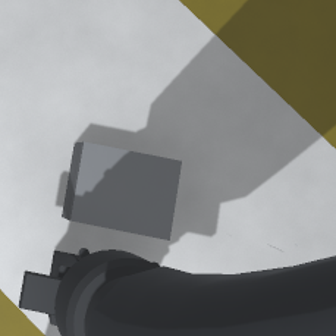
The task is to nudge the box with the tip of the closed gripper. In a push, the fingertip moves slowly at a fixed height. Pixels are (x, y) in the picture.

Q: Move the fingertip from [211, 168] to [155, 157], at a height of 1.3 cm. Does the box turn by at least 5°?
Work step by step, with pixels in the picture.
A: In the picture, it goes mostly left.
The center of mass is at [120, 189].
The push's line passes above the center of mass.
Pushing left, above the center of mass, turns it counterclockwise.
Answer: Yes.
